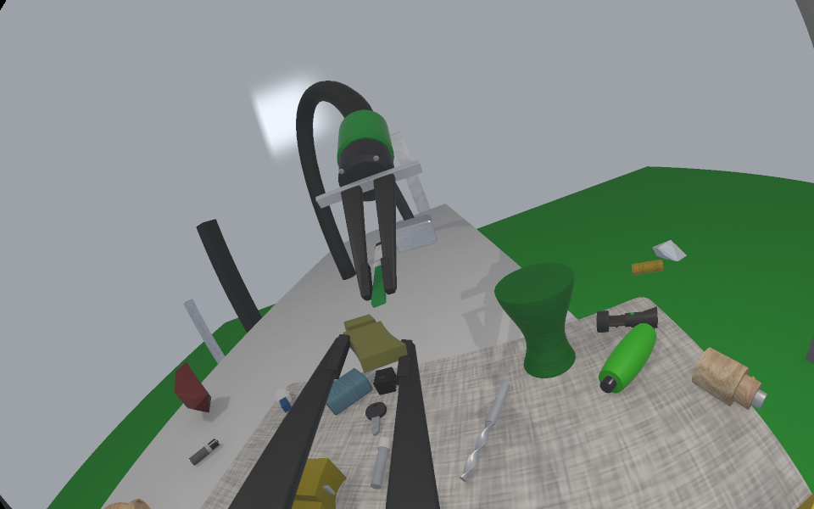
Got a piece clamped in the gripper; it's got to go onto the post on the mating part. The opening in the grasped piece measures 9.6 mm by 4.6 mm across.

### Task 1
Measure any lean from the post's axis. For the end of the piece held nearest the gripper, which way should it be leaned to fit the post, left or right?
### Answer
left
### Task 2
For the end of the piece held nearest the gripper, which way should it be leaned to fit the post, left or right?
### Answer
left
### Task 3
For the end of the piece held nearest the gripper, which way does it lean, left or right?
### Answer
right
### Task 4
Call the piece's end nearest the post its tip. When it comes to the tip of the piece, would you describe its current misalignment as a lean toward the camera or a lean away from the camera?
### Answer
Away
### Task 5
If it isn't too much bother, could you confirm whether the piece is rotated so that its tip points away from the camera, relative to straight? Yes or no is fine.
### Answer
Yes
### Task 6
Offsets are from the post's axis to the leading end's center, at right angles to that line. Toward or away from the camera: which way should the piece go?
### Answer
Toward the camera
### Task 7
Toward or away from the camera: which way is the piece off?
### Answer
Away from the camera
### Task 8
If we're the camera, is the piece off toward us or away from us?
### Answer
away from us
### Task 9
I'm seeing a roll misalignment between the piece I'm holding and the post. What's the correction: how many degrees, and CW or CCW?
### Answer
15° CCW
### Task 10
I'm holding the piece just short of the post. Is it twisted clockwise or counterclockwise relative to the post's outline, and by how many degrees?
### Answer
Clockwise, 15 degrees.
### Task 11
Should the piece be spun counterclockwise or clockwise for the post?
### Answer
Counterclockwise
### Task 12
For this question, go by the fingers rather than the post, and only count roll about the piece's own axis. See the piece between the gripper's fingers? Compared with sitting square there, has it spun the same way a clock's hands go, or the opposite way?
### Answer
It has spun the opposite way to a clock's hands, by 13°.
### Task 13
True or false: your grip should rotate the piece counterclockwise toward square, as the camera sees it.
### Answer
False
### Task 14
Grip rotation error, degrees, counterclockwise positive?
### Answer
+13°
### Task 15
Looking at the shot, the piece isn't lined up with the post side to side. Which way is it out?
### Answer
Left
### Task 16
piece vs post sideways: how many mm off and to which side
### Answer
10.4 mm, left
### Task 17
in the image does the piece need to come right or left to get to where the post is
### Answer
right
